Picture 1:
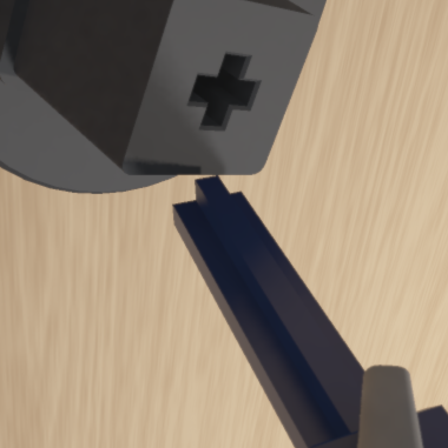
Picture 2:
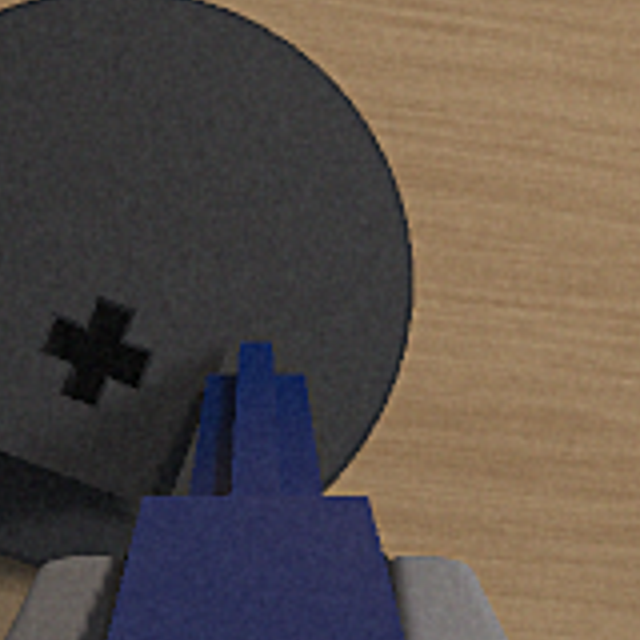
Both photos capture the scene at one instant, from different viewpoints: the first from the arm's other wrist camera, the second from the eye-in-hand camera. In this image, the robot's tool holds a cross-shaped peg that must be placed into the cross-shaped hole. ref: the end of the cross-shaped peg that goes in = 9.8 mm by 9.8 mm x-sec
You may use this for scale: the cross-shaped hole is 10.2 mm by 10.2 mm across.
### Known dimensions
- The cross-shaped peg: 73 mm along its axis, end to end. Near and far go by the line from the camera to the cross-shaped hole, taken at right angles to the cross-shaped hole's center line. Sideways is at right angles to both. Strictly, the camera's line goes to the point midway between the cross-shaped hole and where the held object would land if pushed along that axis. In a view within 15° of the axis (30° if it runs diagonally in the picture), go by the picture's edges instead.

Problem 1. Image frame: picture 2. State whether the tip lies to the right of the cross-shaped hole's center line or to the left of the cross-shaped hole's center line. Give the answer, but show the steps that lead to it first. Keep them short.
Tip at (255, 389), cross-shaped hole at (95, 352)
Gap along the axis ≈ 1.7 mm
Pushed straight in, it lands at (254, 390)
Its miss has a component of 158.9 px to the right
Scale that way ≈ 9.88 px/mm
Offset = 158.9 / 9.88 = 16.1 mm
So: right
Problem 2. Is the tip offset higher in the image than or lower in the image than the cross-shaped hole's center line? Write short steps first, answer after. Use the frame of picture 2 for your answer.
Tip at (255, 389), cross-shaped hole at (95, 352)
Gap along the axis ≈ 1.7 mm
Pushed straight in, it lands at (254, 390)
Its miss has a component of 36.6 px toward the bottom of the picture
Scale that way ≈ 9.9 px/mm
Offset = 36.6 / 9.9 = 3.7 mm
So: lower
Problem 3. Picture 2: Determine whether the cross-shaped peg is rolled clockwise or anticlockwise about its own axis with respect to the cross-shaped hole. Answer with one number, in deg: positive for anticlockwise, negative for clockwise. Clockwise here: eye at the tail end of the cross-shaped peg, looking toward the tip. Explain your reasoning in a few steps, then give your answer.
Across its tip, its midline runs from (207, 389) to (304, 389)
Matched to the cross-shaped hole, that would run from (210, 372) to (301, 407)
So it's rolled about 22° anticlockwise
So: +22
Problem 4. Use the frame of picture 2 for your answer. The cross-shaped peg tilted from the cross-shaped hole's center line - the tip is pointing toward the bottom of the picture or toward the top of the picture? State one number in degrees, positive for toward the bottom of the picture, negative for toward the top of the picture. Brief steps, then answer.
Tip at (255, 389)
50 mm back along its center line: (255, 595)
If it were straight, that would be at (342, 347)
The difference has a component of 248.3 px toward the bottom of the picture
At about 16.22 px/mm, that's 248.3 / 16.22 = 15.3 mm
Its tail end leans asin(15.3 / 50) = 18° that way, so its tip points toward the top of the picture
So: -18
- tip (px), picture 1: (207, 206)
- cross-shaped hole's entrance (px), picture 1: (225, 92)
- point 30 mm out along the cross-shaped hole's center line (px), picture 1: (385, 210)
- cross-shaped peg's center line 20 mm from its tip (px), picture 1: (257, 288)
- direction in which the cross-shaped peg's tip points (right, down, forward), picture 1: [-0.45, -0.54, 0.71]
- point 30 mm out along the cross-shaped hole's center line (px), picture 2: (90, 321)
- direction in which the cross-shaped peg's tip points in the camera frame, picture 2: [0.00, -0.14, 0.99]
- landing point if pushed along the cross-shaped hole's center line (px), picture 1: (200, 200)
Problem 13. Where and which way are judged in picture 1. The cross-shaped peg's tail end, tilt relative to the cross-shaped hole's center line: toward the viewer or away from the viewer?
toward
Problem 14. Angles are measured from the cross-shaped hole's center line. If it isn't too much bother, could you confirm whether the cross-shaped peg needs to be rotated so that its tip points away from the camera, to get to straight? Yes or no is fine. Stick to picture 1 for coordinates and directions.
No
